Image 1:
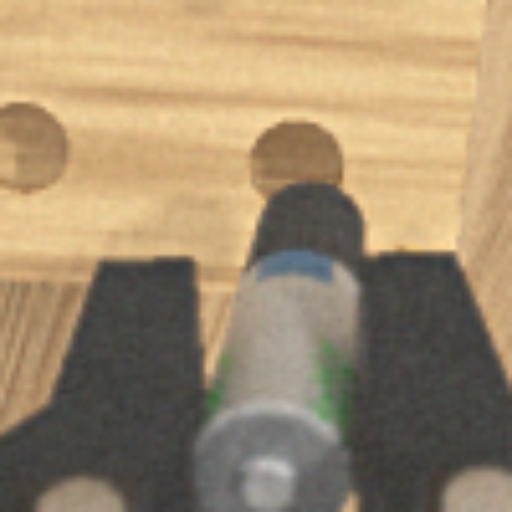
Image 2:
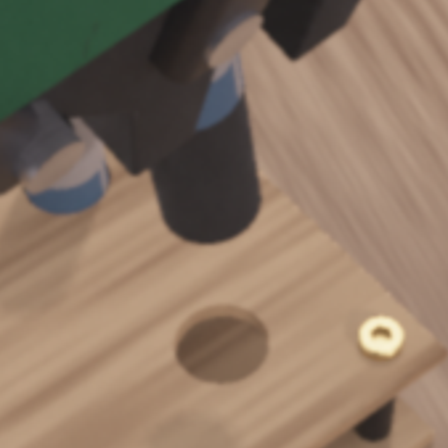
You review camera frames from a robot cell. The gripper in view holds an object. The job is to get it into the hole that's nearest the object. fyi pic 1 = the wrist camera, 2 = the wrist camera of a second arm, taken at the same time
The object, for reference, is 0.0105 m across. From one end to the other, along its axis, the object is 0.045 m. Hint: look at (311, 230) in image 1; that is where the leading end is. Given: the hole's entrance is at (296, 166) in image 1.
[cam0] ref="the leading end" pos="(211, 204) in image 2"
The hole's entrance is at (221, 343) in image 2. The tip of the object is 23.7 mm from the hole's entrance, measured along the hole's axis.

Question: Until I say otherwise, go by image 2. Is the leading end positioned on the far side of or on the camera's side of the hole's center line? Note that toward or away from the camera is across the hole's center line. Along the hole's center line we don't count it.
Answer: far side
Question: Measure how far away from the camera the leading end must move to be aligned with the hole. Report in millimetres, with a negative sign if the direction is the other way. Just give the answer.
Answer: -1.4
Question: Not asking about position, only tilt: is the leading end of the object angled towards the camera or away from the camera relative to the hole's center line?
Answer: away
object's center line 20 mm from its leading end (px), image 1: (297, 317)
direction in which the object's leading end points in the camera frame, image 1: [0.06, -0.33, 0.94]
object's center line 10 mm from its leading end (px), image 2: (198, 143)
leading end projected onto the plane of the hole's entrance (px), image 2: (221, 333)
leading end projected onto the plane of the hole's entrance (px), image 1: (304, 157)
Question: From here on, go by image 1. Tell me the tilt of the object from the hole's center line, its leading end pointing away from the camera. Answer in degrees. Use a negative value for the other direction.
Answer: 0.6
